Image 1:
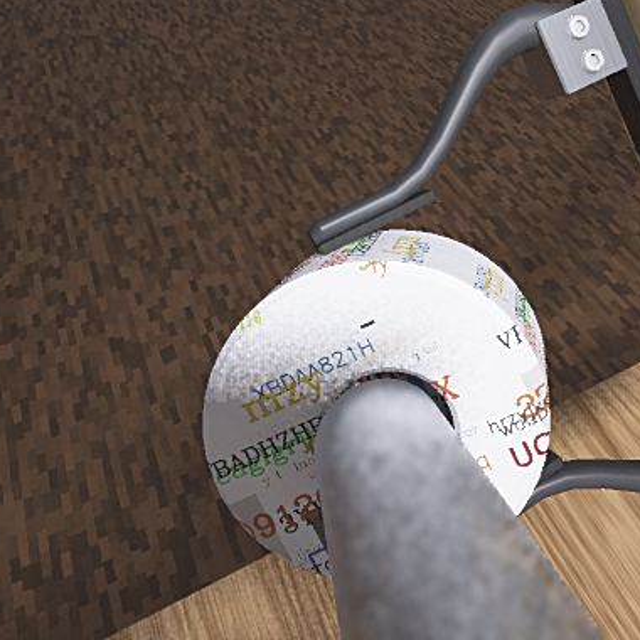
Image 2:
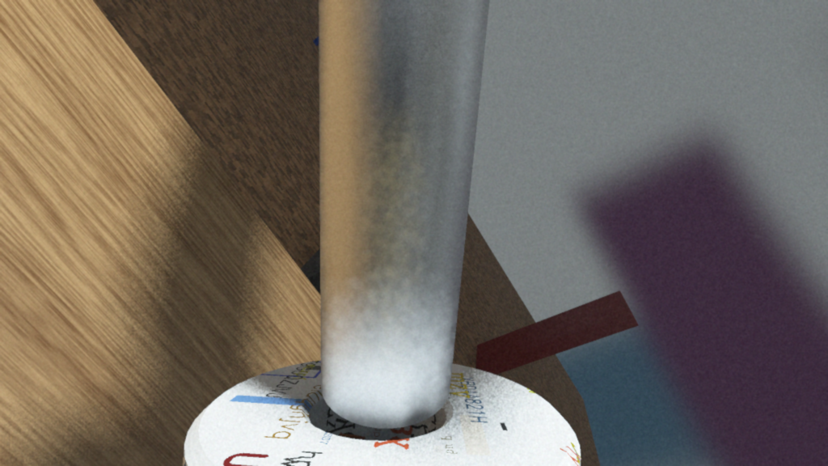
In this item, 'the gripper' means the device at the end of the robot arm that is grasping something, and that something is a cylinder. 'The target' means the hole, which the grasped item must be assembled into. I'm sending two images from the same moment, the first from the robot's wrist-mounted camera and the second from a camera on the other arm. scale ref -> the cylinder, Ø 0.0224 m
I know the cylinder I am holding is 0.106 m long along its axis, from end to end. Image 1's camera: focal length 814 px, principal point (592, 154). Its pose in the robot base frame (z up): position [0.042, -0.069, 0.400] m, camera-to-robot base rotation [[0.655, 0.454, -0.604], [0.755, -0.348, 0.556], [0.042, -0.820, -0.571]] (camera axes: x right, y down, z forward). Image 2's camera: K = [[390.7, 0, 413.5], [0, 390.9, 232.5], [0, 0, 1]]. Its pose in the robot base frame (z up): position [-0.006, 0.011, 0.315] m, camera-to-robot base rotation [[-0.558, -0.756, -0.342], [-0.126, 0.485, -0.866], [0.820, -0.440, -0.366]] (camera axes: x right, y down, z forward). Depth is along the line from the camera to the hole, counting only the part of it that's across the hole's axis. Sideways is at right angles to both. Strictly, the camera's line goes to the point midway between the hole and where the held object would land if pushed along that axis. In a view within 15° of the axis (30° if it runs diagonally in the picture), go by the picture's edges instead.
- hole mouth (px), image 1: (388, 435)
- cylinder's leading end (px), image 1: (380, 442)
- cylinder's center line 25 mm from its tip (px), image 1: (400, 492)
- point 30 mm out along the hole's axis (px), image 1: (355, 532)
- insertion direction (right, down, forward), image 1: [-0.09, -0.13, 0.99]
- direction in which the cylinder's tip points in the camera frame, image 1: [-0.36, 0.03, 0.93]
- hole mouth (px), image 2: (378, 404)
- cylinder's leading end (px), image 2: (386, 380)
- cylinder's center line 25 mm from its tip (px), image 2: (392, 244)
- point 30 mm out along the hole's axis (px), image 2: (387, 232)
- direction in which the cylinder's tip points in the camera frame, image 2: [-0.06, 0.96, 0.28]
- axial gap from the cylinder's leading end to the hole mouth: 0.4 cm
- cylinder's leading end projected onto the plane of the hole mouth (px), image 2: (385, 404)
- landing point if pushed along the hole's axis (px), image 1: (384, 431)

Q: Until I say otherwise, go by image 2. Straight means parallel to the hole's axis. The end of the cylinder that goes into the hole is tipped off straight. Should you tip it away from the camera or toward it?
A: toward

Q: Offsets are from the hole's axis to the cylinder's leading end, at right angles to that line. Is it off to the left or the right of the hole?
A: right

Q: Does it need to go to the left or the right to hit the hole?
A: left
